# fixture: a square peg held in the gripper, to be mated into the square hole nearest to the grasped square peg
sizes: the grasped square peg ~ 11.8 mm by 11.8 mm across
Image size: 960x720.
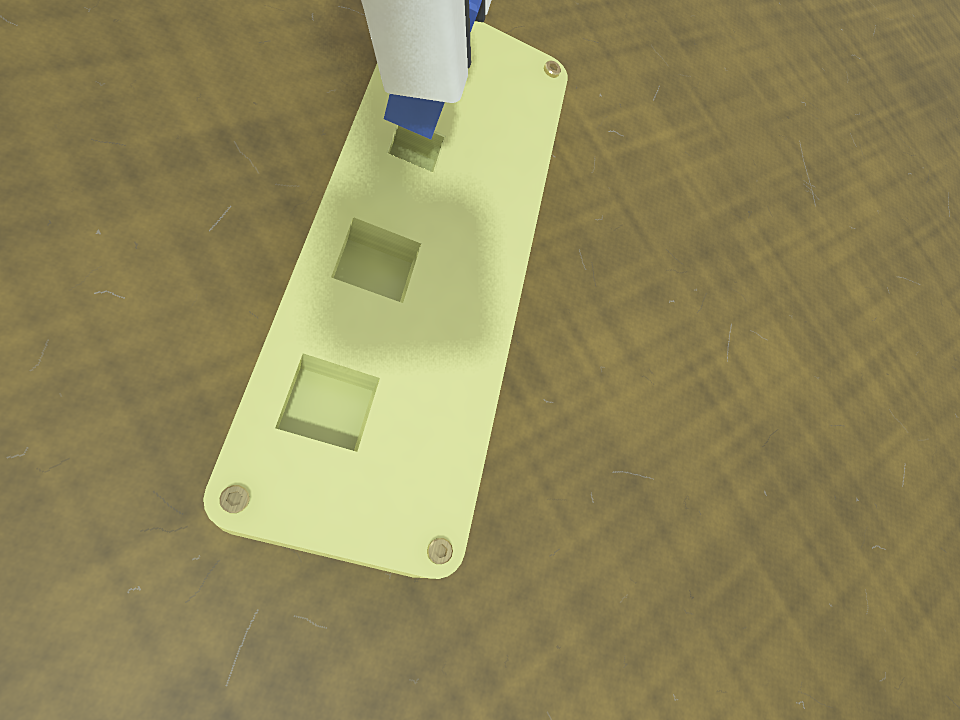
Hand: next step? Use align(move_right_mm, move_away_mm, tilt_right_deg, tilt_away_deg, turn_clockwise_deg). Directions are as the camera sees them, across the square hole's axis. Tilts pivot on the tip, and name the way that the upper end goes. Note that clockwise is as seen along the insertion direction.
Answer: align(3.2, 0.0, 1, 1, 0)
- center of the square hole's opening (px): (417, 144)
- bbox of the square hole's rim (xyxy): [388, 117, 444, 171]
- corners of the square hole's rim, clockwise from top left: (400, 117), (444, 136), (433, 171), (388, 152)
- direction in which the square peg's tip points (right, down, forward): [-0.33, 0.29, 0.90]
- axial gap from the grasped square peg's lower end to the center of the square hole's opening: 10 mm
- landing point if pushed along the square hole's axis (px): (405, 139)
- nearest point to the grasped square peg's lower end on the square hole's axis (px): (426, 118)
